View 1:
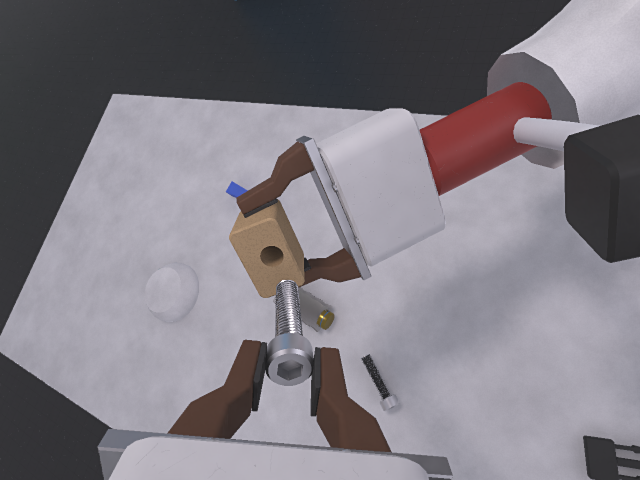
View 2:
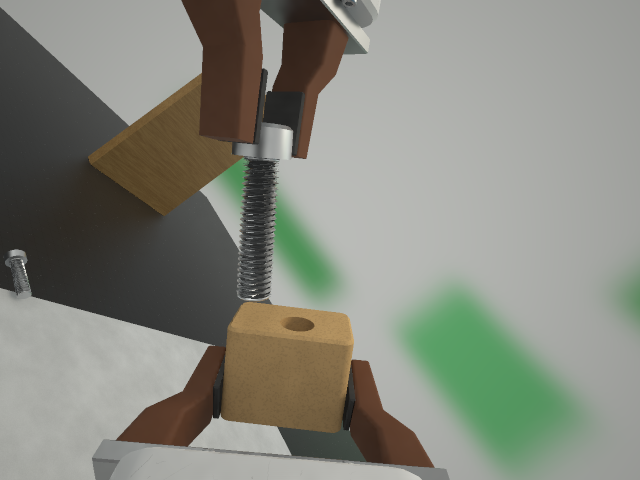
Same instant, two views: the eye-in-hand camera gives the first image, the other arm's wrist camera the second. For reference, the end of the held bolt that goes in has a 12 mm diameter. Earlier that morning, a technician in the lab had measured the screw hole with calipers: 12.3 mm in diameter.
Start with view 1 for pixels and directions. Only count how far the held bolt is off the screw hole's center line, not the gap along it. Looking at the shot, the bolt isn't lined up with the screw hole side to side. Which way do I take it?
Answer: Left
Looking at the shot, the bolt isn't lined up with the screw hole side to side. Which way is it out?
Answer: Right
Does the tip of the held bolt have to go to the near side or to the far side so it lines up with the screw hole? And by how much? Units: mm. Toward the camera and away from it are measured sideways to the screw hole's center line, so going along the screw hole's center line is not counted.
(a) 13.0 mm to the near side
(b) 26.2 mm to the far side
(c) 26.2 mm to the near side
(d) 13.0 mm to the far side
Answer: a
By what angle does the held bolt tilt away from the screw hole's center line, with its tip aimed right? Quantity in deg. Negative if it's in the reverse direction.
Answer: -3
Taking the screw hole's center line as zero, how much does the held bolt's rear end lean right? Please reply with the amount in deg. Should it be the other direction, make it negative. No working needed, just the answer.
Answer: 3
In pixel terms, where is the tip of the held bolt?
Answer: (287, 288)
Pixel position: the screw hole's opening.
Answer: (271, 256)
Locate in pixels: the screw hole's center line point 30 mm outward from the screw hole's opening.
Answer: (267, 286)
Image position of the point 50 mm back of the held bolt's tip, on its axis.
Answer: (289, 357)
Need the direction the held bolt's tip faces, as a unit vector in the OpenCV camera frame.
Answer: [-0.09, -0.42, 0.90]
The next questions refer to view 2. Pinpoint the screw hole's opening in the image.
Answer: (297, 323)
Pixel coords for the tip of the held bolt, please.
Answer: (253, 295)
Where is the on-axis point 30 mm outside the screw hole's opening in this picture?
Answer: (307, 241)
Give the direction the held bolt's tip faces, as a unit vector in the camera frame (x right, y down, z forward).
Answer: [-0.09, 0.97, 0.22]
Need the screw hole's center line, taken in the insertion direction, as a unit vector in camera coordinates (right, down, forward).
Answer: [-0.12, 0.98, 0.18]
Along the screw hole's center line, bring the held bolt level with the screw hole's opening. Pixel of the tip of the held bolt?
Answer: (251, 320)
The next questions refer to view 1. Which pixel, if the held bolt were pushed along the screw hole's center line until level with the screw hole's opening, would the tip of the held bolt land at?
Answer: (287, 279)
